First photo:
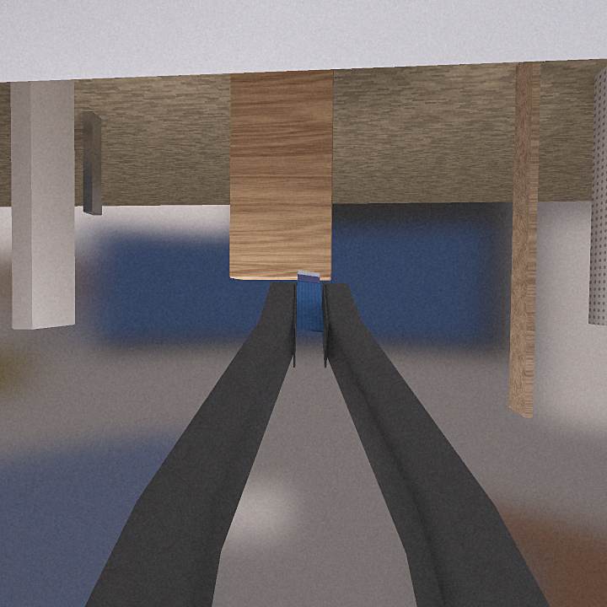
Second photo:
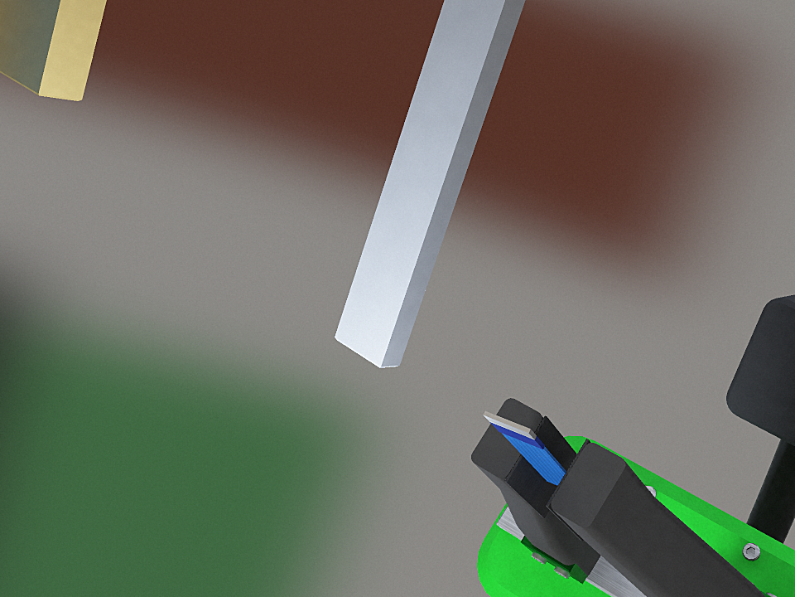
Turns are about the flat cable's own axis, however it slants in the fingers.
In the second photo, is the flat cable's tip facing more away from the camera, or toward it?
toward

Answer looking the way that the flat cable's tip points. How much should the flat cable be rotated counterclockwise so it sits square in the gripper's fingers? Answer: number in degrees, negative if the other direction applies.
+7

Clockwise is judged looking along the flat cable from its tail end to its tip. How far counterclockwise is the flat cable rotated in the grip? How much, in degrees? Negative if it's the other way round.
-7

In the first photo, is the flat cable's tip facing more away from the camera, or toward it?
away

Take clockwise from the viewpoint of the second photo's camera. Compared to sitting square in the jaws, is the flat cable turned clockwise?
no

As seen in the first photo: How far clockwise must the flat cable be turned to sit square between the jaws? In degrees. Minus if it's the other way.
-7
